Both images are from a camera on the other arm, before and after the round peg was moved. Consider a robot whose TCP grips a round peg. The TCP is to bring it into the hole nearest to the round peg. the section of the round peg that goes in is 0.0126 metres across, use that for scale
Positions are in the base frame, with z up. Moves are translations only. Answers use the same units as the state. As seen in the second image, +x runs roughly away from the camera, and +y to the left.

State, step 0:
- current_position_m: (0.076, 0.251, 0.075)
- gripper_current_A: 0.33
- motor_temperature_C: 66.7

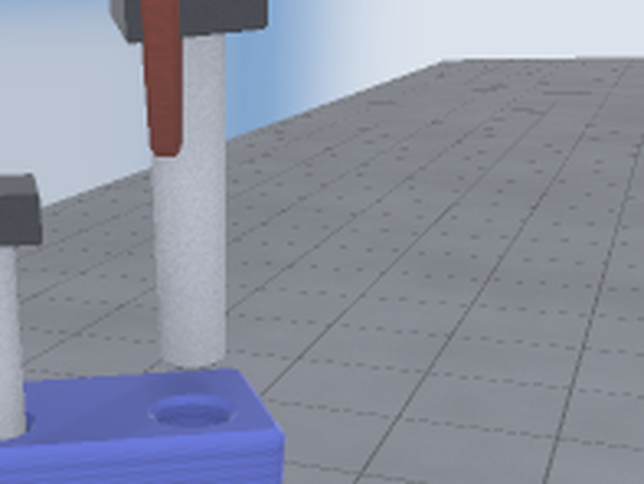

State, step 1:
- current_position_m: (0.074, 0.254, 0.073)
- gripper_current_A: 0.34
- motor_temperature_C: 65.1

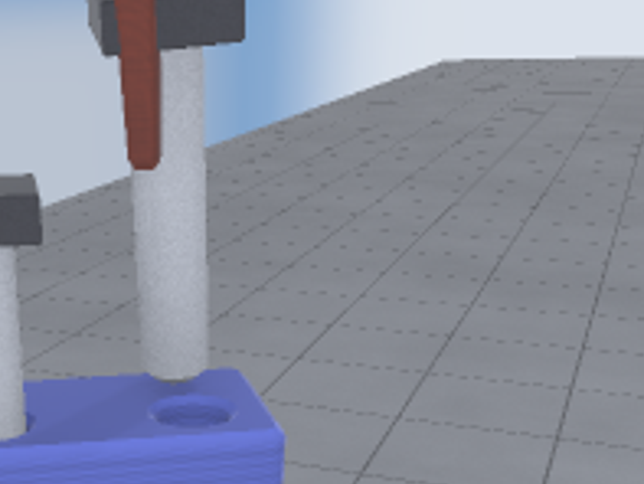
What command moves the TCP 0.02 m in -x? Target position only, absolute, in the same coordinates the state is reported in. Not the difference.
(0.054, 0.254, 0.073)
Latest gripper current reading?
0.34 A
